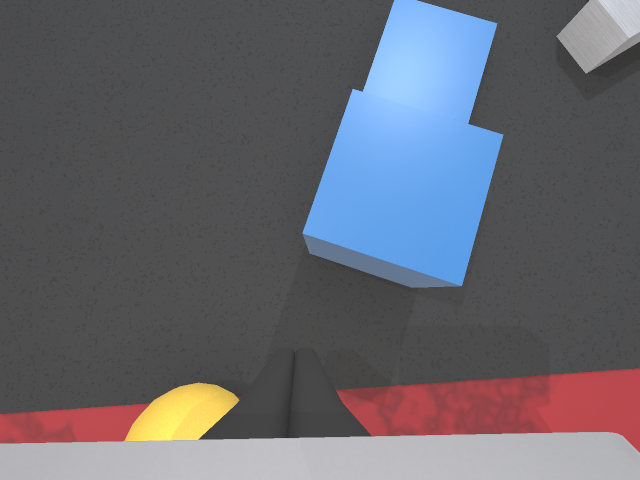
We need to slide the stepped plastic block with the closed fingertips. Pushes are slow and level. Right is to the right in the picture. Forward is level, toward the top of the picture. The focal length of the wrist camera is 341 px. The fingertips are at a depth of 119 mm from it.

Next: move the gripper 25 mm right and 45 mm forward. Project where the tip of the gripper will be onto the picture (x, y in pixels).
(366, 232)

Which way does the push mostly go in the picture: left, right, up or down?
up

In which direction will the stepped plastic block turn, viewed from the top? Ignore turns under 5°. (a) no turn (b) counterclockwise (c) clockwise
a

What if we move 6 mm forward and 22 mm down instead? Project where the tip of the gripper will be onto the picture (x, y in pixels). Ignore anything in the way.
(300, 335)

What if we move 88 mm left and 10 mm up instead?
(20, 366)
